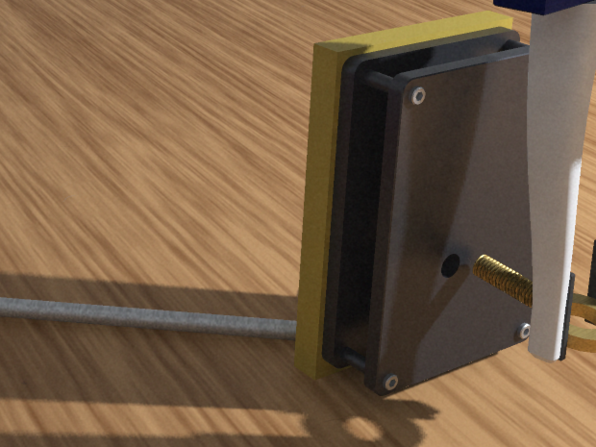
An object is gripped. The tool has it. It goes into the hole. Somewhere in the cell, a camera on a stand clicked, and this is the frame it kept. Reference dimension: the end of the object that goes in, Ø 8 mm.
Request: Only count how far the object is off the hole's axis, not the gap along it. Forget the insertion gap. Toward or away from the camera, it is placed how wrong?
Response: Too far away from the camera
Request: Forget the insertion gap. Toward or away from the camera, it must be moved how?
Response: Toward the camera
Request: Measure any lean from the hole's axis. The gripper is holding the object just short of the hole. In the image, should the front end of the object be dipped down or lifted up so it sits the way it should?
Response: down
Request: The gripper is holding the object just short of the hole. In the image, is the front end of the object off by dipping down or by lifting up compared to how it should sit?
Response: up
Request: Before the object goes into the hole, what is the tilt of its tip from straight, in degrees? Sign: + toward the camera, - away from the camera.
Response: +9°
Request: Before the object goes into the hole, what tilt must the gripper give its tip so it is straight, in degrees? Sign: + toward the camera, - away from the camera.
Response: -9°
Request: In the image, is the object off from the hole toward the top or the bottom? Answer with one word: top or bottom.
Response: top
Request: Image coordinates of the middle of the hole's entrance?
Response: [450, 265]
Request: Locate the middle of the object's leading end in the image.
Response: [479, 264]
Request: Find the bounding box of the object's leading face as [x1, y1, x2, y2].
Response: [471, 254, 487, 274]
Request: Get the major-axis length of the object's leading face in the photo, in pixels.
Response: 23
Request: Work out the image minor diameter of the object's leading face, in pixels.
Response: 11
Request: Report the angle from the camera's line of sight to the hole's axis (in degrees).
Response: 53
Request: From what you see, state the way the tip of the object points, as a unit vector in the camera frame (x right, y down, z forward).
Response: [-0.63, -0.41, 0.66]
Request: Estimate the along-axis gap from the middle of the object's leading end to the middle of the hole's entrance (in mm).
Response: 3
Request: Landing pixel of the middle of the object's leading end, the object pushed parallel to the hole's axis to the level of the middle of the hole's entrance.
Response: [471, 260]
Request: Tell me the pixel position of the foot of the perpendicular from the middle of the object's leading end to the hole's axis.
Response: [458, 269]
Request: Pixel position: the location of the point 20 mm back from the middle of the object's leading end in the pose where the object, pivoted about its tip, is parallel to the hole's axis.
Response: [526, 287]
